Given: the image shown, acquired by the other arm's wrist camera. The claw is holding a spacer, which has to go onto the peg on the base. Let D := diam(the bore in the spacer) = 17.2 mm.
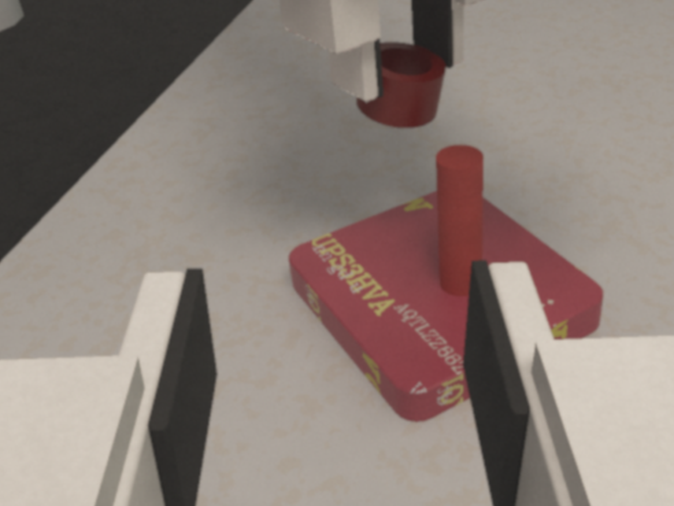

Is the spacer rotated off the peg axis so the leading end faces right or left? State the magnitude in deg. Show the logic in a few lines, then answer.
Leading end at (396, 106)
10 mm back along its center line: (401, 78)
If it were straight, that would be at (394, 77)
The difference has a component of 6.6 px right
At about 3.29 px/mm, that's 6.6 / 3.29 = 2.0 mm
Its rear end leans asin(2.0 / 10) = 12° that way, so its leading end points left
Final answer: left, 12°

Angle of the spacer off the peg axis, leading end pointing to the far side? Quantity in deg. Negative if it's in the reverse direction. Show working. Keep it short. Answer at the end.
Leading end at (396, 106)
10 mm back along its center line: (401, 78)
If it were straight, that would be at (394, 77)
The difference has a component of 0.6 px to the near side
At about 1.44 px/mm, that's 0.6 / 1.44 = 0.4 mm
Its rear end leans asin(0.4 / 10) = 2° that way, so its leading end points to the far side
Final answer: 2

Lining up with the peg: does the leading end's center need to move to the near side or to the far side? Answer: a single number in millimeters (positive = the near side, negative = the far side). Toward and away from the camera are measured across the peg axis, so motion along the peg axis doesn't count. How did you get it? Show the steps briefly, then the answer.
Leading end at (396, 106), peg at (459, 156)
Gap along the axis ≈ 4.4 mm
Pushed straight on, it lands at (397, 119)
Its miss has a component of 39.7 px to the far side
Scale that way ≈ 1.64 px/mm
Offset = 39.7 / 1.64 = 24.2 mm
Final answer: 24.2

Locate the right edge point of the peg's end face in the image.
(483, 155)

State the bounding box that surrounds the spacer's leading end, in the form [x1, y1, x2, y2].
[356, 86, 436, 128]

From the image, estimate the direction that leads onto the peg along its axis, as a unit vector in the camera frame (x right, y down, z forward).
[0.05, 0.80, 0.60]

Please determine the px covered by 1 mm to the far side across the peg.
1.8

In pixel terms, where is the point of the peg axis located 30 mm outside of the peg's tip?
(458, 59)
